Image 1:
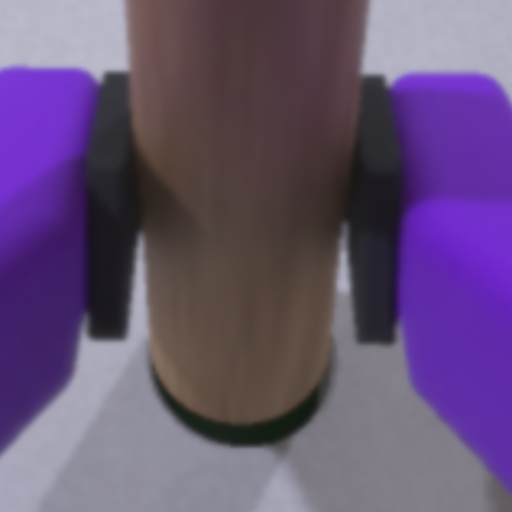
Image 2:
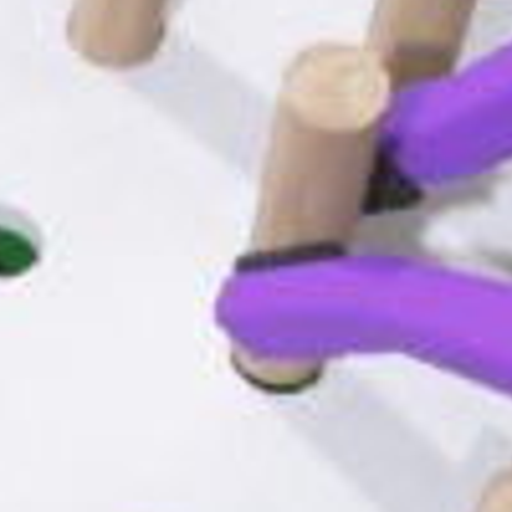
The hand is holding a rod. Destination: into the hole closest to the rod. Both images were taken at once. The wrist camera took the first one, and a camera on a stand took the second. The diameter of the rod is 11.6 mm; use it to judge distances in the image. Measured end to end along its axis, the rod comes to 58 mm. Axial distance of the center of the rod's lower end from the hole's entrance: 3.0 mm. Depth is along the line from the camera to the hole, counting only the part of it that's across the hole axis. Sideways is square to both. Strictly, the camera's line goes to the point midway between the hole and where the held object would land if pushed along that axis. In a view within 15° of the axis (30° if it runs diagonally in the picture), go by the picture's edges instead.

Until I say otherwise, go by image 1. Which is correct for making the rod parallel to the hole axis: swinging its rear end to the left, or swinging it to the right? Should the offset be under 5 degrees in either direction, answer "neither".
right

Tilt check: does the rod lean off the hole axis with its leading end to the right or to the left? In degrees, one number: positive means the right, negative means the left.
7.0

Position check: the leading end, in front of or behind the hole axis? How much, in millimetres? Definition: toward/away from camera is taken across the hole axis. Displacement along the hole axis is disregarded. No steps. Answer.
0 mm
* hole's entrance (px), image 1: [242, 358]
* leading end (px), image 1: [239, 336]
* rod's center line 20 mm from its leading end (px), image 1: [242, 214]
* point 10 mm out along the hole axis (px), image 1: [265, 304]
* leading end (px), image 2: [277, 340]
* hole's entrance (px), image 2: [279, 352]
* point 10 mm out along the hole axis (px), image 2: [291, 304]
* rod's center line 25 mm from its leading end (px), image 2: [301, 237]
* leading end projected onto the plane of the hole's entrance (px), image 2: [274, 355]
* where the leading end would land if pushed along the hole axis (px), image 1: [233, 352]

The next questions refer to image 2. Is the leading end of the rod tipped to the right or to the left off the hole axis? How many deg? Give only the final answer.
right, 0.8 degrees

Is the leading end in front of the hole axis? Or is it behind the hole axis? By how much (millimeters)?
in front, 1 mm

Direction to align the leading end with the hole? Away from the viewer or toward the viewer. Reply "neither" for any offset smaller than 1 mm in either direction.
neither
